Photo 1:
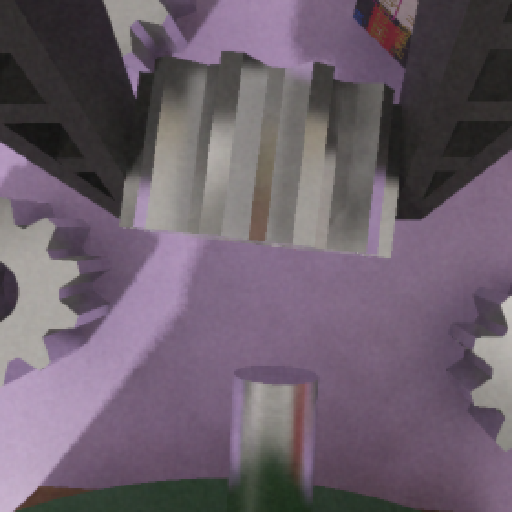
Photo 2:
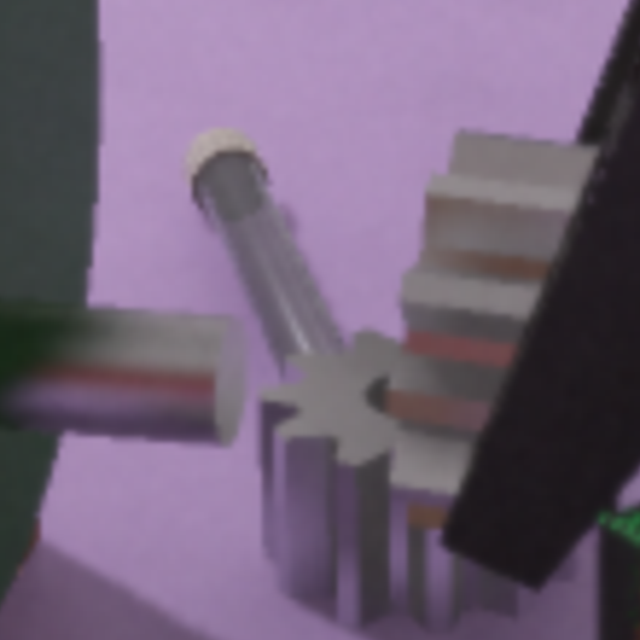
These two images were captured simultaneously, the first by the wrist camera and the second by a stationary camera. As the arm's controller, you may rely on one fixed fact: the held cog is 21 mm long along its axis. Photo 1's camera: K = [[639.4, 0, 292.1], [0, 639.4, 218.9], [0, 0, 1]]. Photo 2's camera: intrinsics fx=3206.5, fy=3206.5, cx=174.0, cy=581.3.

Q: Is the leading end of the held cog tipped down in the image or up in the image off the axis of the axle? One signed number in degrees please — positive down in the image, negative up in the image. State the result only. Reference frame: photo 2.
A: -3.7
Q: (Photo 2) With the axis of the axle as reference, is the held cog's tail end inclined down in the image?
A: yes
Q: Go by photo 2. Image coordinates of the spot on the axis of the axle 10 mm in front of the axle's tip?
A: (332, 389)
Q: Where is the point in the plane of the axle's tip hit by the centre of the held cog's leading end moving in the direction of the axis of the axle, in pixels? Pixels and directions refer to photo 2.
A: (239, 313)
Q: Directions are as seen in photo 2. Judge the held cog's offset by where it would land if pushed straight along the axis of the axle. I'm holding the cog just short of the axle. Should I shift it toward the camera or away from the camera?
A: I should shift it toward the camera.
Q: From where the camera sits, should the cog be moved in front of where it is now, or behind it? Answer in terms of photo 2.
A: in front
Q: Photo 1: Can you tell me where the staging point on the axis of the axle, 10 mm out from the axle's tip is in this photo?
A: (280, 308)
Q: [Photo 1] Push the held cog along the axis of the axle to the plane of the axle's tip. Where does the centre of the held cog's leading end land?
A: (248, 381)
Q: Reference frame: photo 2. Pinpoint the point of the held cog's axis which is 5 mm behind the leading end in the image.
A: (489, 335)
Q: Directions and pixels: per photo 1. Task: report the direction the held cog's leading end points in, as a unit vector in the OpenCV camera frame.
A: [-0.11, 0.99, -0.06]
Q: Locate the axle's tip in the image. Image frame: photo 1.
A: (276, 374)
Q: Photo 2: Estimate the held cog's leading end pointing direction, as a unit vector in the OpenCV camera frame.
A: [-0.95, -0.16, 0.28]
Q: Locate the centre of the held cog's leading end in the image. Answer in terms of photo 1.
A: (256, 242)
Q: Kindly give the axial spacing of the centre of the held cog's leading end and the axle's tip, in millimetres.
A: 19.8
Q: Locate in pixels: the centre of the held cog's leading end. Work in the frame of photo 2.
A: (439, 328)
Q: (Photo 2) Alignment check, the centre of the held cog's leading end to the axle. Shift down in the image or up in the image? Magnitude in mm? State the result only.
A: 6.7 mm down
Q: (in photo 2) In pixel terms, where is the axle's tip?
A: (232, 381)
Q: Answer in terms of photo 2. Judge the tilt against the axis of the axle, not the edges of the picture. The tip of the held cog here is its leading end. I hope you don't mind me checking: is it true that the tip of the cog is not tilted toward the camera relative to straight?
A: Yes
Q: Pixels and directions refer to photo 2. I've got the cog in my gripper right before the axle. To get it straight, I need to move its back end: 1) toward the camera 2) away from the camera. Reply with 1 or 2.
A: 2
